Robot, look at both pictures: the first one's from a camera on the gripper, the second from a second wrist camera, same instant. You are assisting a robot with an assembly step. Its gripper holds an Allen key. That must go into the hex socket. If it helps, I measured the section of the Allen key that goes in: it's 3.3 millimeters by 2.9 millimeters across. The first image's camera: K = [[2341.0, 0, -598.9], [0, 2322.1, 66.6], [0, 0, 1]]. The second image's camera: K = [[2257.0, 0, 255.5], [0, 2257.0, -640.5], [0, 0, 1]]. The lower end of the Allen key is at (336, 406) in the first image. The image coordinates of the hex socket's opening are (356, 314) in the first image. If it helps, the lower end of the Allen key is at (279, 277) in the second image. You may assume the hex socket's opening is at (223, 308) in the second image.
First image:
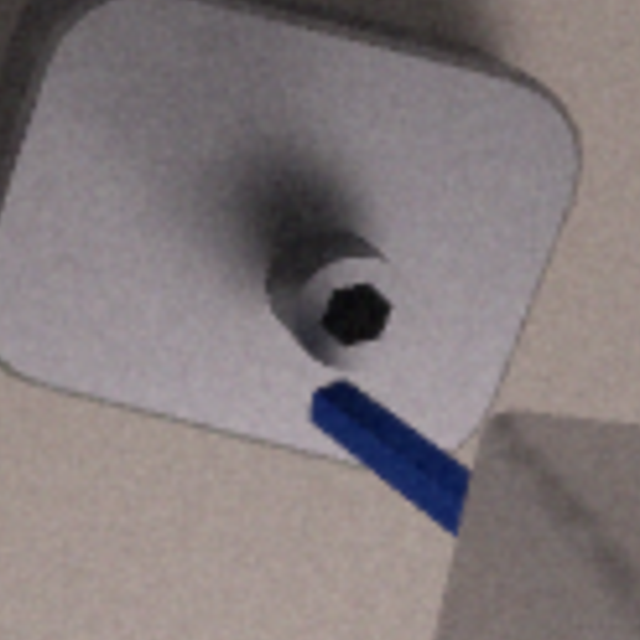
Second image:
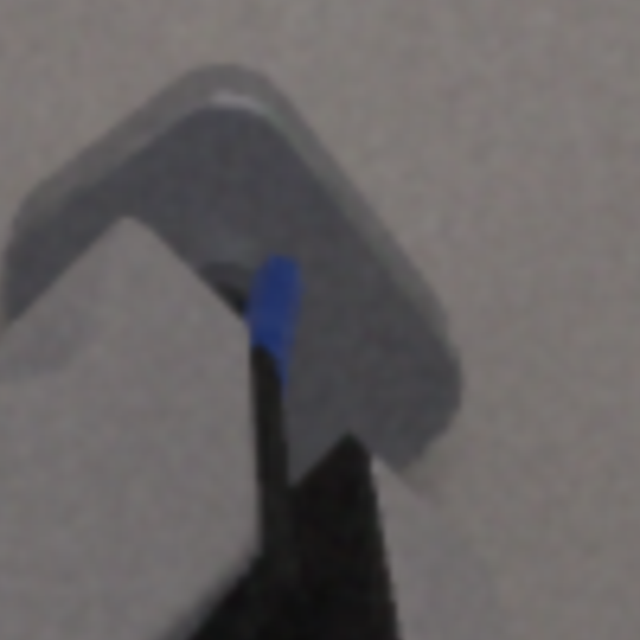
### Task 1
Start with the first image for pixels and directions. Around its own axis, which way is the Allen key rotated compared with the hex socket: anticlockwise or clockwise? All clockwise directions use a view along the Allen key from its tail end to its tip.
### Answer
Anticlockwise
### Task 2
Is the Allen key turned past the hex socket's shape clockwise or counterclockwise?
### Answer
counterclockwise
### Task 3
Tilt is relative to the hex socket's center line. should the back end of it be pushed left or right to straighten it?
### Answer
left
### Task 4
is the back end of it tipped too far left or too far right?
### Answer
right
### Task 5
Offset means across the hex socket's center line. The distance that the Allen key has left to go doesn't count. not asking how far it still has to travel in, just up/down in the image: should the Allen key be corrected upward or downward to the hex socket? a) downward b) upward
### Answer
b
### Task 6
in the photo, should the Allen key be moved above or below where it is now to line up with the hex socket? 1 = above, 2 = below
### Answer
1
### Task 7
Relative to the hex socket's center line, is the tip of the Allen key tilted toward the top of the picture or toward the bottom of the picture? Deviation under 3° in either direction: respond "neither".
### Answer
neither
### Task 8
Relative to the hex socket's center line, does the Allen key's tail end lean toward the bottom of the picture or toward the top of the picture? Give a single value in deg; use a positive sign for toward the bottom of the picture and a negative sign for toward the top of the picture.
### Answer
-2
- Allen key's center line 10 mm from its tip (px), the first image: (429, 477)
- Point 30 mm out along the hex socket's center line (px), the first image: (606, 562)
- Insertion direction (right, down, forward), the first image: [0.07, -0.23, 0.97]
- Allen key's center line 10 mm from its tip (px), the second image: (267, 333)
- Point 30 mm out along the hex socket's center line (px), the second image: (229, 539)
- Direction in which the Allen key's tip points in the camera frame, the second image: [0.08, 0.06, 0.99]
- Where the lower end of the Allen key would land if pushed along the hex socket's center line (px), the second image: (278, 267)
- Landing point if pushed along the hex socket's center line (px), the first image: (325, 394)
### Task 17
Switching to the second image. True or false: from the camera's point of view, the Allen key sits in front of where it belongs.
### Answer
True
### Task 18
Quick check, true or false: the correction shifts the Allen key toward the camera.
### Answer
False
